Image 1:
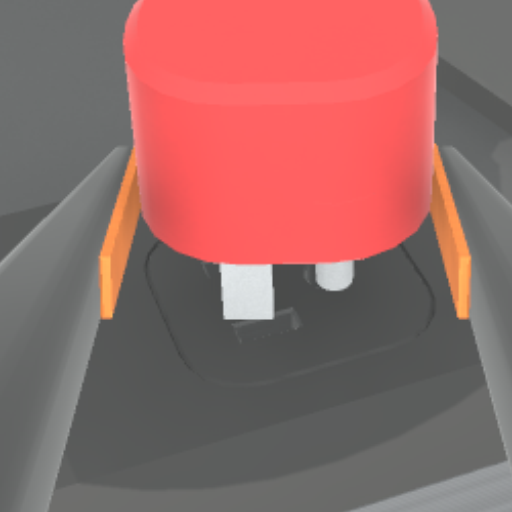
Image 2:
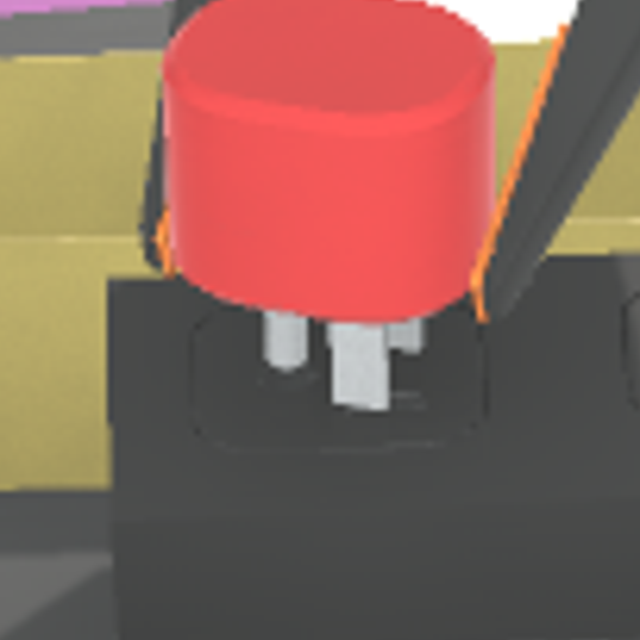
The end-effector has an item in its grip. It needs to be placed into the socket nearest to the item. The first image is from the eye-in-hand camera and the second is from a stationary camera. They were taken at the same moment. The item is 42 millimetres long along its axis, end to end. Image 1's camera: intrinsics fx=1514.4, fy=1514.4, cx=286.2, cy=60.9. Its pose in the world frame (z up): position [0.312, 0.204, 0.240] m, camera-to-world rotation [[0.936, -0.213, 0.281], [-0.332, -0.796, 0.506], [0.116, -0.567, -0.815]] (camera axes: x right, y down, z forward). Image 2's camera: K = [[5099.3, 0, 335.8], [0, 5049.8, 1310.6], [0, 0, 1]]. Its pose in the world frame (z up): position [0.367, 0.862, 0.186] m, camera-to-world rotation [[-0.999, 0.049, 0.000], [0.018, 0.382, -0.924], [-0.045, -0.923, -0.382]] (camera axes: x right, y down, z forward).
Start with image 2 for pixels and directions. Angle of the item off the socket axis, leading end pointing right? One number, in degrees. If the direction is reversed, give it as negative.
-1
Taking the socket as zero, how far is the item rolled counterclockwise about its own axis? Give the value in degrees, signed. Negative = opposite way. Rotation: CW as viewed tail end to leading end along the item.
-21
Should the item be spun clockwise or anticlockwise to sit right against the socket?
anticlockwise
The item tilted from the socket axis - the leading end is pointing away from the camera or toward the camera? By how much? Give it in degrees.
toward, 1 deg
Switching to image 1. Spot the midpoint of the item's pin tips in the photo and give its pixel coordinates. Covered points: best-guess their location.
[289, 281]
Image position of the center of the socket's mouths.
[287, 282]
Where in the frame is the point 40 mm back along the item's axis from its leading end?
[280, 27]
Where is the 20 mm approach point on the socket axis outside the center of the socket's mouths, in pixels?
[284, 162]
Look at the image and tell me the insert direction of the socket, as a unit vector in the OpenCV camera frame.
[0.02, 0.82, 0.57]
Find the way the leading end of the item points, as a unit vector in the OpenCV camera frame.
[0.03, 0.81, 0.58]
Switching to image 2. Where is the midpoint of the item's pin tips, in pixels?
[336, 368]
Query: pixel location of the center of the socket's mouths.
[337, 372]
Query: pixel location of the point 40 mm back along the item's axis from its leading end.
[328, 60]
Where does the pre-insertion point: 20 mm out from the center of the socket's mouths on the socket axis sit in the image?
[331, 222]
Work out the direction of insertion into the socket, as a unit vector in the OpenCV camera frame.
[0.04, 0.71, 0.70]
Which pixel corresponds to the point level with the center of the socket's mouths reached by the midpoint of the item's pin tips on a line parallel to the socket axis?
[336, 371]
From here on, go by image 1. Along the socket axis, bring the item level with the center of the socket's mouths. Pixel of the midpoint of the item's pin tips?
[289, 283]
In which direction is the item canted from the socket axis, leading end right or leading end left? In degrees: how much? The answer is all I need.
right, 1 deg
